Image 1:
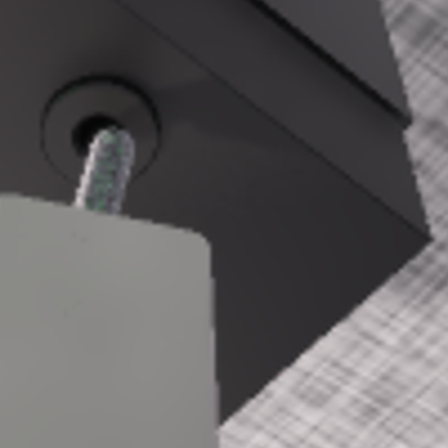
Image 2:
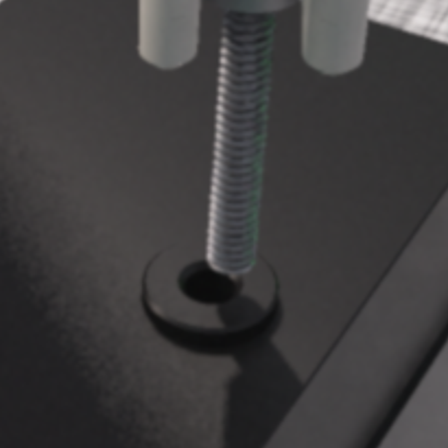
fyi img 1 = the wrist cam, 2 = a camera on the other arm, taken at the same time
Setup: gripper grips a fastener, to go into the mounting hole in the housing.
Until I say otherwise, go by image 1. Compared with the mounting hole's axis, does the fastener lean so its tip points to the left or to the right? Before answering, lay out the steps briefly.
Tip at [114, 145]
10 mm back along its center line: [103, 186]
If it were straight, that would be at [112, 188]
The difference has a component of 9.0 px to the left
At about 8.87 px/mm, that's 9.0 / 8.87 = 1.0 mm
Its tail end leans asin(1.0 / 10) = 6° that way, so its tip points to the right
=> right
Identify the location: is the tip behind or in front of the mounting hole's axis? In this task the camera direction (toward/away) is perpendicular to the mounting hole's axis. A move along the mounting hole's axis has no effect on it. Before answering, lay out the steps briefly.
Image 1: tip at [114, 145], mounting hole at [99, 138]
Image 2: tip at [231, 261], mounting hole at [210, 282]
Let g be the gap along the axis, d the offset away from image 1's camera, and s the offset to the right in image 1
s ≈ 1.8 mm
In image 1 it looks 0.7 mm out along the axis: 0.48 g + 0.88 d - 0.01 s = 0.7
In image 2 it looks 2.3 mm out along the axis: 0.72 g - 0.12 d - 0.69 s = 2.3
Solving: g = 4.6 mm, d = -1.7 mm
=> in front
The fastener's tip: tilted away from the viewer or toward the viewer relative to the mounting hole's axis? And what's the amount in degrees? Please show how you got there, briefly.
Tip at [114, 145]
10 mm back along its center line: [103, 186]
If it were straight, that would be at [112, 188]
The difference has a component of 1.5 px toward the viewer
At about 7.66 px/mm, that's 1.5 / 7.66 = 0.2 mm
Its tail end leans asin(0.2 / 10) = 1° that way, so its tip points away from the viewer
=> away, 1°
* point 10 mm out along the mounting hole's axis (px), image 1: [96, 180]
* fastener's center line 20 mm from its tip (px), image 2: [242, 100]
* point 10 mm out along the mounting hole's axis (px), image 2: [214, 213]
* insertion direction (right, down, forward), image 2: [0.09, 0.75, 0.66]
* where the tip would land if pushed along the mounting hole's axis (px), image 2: [228, 292]
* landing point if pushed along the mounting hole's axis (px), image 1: [115, 126]
